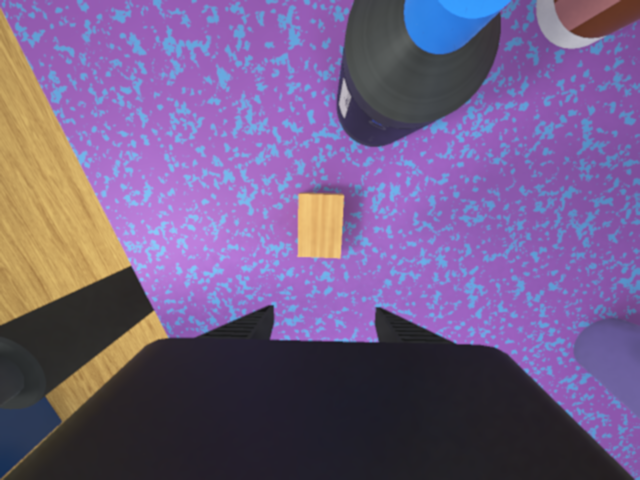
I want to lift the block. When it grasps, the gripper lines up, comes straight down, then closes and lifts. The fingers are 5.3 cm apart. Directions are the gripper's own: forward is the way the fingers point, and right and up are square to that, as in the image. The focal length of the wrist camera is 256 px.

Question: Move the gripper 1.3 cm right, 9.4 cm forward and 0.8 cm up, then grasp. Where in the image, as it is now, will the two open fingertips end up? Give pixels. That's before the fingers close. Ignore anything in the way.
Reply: [309, 249] and [370, 250]

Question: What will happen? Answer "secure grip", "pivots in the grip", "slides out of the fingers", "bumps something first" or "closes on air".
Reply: bumps something first

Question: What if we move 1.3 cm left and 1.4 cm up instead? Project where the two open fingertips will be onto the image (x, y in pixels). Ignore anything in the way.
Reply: [247, 288] and [350, 290]

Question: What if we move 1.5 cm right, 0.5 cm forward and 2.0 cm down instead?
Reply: [304, 341] and [398, 343]

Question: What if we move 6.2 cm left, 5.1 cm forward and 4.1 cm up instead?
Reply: [197, 218] and [274, 219]

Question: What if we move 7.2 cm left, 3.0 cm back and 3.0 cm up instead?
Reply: [73, 281] and [206, 283]
